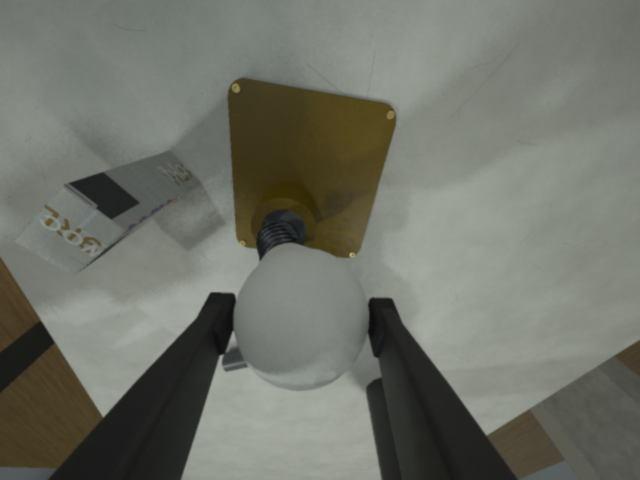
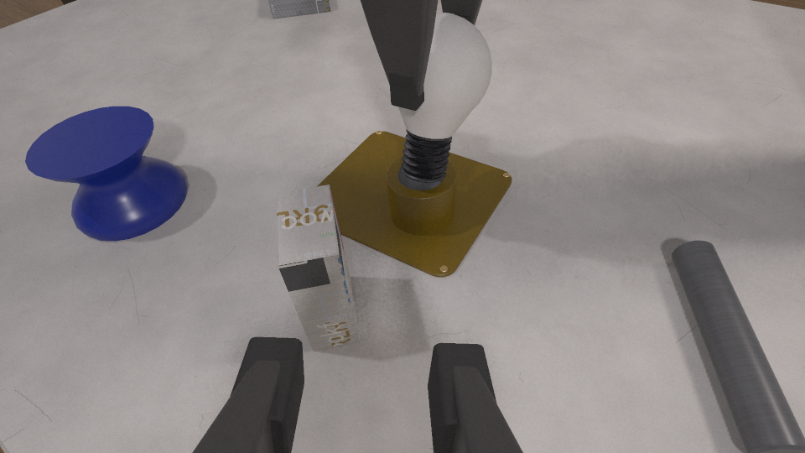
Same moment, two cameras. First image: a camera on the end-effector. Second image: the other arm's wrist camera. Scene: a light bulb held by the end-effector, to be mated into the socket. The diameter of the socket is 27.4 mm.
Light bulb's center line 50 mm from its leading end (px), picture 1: [298, 299]
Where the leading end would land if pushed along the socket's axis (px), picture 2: [423, 179]
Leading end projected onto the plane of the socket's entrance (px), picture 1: [278, 233]
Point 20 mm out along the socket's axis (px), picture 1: [279, 247]
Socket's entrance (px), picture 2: [421, 174]
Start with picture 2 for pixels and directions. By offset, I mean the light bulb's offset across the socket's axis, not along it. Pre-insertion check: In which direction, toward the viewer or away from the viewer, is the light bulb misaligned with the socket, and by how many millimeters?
Toward the viewer, 4.4 mm
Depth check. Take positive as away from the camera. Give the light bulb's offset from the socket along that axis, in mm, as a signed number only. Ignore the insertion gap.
-4.4
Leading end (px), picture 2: [423, 173]
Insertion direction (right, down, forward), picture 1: [-0.03, -0.53, 0.85]
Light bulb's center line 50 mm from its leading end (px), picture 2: [436, 84]
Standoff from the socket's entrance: 4.7 mm
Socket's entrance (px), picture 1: [283, 229]
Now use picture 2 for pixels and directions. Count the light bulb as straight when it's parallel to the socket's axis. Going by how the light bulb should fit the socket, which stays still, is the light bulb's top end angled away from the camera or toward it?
The top end is angled 15 degrees away from the camera.
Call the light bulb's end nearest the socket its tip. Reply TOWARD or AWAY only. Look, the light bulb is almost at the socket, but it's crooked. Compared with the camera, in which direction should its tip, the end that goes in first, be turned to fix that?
AWAY
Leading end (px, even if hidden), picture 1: [277, 237]
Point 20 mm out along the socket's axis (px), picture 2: [420, 146]
